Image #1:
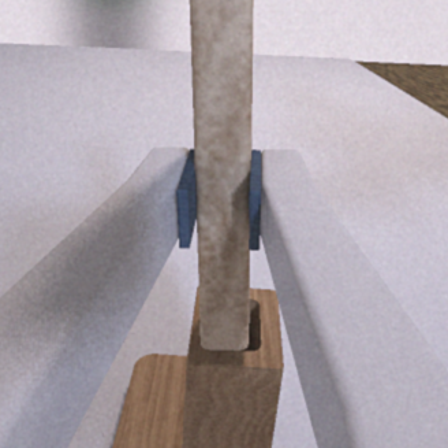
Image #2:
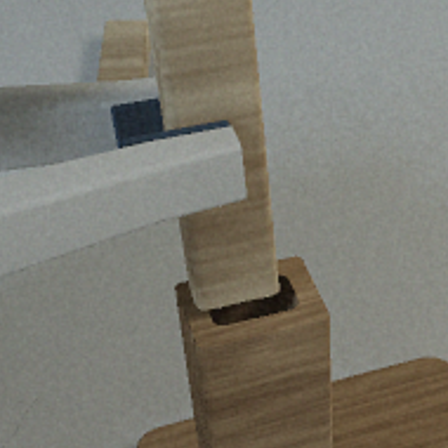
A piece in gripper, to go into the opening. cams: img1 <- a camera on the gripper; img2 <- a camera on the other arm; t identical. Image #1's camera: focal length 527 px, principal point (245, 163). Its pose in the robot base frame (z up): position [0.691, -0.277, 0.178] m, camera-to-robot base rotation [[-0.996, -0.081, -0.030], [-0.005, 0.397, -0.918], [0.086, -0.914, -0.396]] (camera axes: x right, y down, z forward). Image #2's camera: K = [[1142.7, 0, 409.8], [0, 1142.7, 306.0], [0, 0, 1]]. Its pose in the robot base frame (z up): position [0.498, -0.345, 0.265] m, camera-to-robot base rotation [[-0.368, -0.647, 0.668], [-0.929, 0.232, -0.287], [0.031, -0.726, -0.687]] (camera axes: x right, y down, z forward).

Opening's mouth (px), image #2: (251, 299)
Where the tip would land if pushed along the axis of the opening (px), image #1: (225, 329)
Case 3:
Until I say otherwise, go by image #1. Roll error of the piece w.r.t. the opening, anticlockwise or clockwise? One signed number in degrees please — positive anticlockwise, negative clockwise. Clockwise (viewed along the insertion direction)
-1
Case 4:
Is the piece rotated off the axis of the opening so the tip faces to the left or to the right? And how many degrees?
Right, 4°
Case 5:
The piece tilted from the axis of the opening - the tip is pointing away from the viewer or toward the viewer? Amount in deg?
0°
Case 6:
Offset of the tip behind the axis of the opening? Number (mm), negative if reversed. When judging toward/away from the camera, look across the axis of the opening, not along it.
-3.1
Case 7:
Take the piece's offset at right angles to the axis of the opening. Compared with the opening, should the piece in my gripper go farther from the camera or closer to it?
It should go farther from the camera.
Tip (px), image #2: (234, 290)
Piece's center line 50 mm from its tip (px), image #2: (209, 94)
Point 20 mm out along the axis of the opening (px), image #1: (243, 257)
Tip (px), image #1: (226, 325)
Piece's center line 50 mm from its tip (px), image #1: (224, 139)
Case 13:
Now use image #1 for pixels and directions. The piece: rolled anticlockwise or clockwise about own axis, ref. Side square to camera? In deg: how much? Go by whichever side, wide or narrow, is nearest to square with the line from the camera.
Clockwise, 4°
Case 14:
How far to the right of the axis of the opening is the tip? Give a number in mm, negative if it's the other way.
-2.6
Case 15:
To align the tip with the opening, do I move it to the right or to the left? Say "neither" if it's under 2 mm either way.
Right
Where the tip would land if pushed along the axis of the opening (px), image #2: (235, 295)
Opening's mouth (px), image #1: (236, 322)
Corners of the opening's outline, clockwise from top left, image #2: (200, 292), (285, 272), (302, 307), (214, 328)
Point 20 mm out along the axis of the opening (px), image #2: (245, 231)
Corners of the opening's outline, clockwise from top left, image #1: (214, 296), (259, 299), (261, 352), (210, 348)
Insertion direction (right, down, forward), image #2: [-0.03, 0.73, 0.69]
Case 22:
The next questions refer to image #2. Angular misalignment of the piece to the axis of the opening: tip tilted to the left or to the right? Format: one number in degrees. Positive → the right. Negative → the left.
1
